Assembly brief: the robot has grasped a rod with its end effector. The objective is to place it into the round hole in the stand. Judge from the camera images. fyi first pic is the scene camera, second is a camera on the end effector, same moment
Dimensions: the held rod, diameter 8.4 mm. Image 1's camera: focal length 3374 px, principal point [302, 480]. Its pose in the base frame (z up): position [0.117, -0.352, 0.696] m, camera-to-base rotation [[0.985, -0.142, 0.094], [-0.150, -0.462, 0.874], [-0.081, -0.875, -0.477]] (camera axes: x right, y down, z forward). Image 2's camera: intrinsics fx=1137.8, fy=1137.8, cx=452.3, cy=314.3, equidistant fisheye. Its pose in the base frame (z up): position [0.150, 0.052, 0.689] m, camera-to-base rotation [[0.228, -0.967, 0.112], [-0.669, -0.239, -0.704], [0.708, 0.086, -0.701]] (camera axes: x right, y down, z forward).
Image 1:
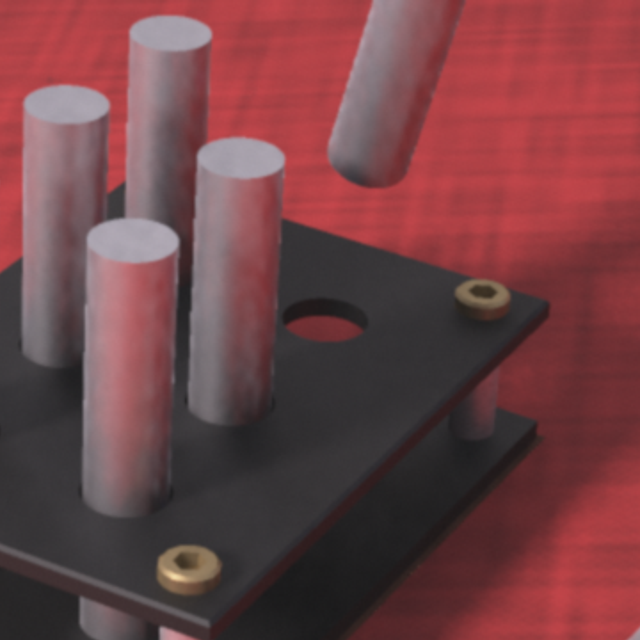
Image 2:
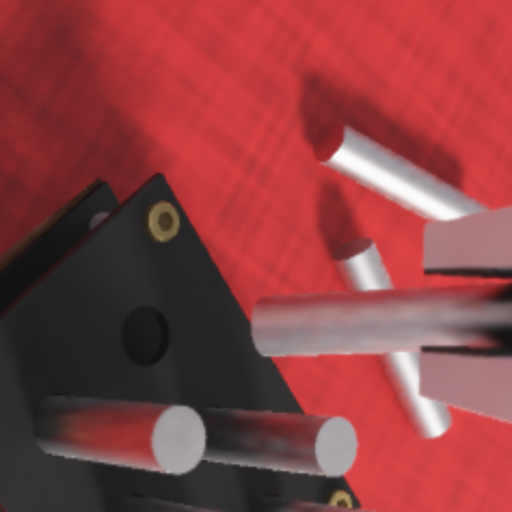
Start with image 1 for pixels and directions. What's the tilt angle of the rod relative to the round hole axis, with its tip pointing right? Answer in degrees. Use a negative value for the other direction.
-10
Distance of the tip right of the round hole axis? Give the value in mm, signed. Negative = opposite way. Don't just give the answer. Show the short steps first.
Tip at [368, 158], round hole at [325, 319]
Gap along the axis ≈ 21.2 mm
Pushed straight in, it lands at [355, 340]
Its miss has a component of 31.9 px right
Scale that way ≈ 9.56 px/mm
Offset = 31.9 / 9.56 = 3.3 mm
So: 3.3
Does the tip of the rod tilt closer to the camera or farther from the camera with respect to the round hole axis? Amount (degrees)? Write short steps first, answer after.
If it were straight, the rod would be seen about 63° from end-on
It's seen about 46° from end-on
Its back end leans 63 - 46 = 17° closer to the camera, so its tip points farther from the camera
So: 17 degrees farther
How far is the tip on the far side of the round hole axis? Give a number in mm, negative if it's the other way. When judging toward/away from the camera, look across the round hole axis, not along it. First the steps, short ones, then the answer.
Image 1: tip at [368, 158], round hole at [325, 319]
Image 2: tip at [265, 326], round hole at [146, 335]
Let g be the gap along the axis, d the offset away from image 1's camera, and s the offset to the right in image 1
s ≈ 3.3 mm
In image 1 it looks 16.5 mm out along the axis: 0.87 g + 0.5 d = 16.5
In image 2 it looks 16.6 mm out along the axis: 0.6 g - 0.74 d + 0.32 s = 16.6
Solving: g = 21.2 mm, d = -3.8 mm
So: -3.8
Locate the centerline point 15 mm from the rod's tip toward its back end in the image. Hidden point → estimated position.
[403, 51]
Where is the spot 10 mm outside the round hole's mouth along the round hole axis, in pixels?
[330, 235]
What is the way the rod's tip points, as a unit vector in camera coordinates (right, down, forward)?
[-0.21, 0.62, 0.76]
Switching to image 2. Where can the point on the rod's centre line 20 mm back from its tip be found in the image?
[400, 320]
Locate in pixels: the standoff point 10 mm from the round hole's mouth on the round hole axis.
[187, 336]
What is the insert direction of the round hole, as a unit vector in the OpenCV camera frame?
[-0.79, 0.01, 0.62]
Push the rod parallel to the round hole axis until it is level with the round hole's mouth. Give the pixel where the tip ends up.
[171, 326]
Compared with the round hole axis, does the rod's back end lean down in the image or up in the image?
Up
